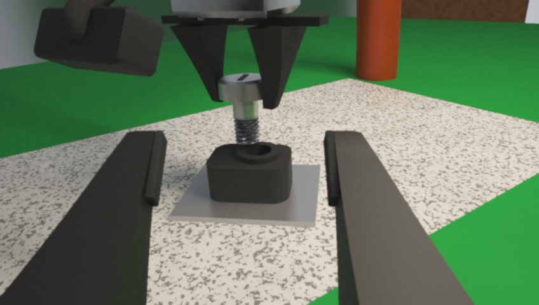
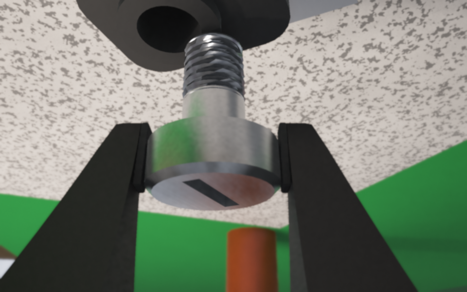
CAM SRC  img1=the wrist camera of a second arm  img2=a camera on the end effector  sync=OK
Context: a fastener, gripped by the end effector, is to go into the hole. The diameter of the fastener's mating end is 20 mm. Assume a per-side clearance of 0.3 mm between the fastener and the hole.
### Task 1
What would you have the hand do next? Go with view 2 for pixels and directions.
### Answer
Tilt the fastener's back end 2 degrees nearer to the camera, pivoting on its tip. Shift the fastener 15.0 mm to the left and 4.5 mm nearer to the camera. Then slide it straight in.
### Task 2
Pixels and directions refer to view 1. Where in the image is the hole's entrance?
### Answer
[258, 149]
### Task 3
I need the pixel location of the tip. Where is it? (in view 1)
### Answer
[247, 141]
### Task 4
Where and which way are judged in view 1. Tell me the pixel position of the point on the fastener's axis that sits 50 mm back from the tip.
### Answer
[243, 77]
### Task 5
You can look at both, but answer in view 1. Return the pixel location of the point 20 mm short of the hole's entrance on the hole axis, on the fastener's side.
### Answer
[256, 125]
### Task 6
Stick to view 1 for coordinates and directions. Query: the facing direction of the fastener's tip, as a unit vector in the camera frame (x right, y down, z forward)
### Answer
[0.05, 0.93, 0.36]
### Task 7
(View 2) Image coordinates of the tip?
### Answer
[214, 51]
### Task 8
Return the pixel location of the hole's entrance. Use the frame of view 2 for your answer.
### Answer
[169, 31]
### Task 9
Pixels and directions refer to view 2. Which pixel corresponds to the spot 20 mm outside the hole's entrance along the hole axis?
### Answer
[163, 81]
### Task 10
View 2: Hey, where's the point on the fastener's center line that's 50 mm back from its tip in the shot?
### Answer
[213, 194]
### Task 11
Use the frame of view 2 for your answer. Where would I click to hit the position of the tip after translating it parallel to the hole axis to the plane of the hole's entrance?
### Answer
[214, 46]
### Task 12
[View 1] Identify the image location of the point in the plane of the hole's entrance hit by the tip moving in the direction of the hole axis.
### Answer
[247, 143]
